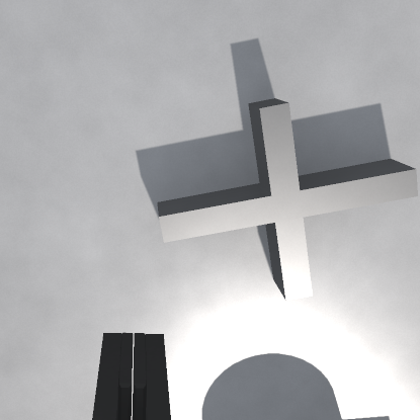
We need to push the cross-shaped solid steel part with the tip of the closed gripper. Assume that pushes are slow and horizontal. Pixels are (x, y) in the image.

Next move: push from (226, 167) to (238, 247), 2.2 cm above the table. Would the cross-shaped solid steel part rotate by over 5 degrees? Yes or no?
Yes
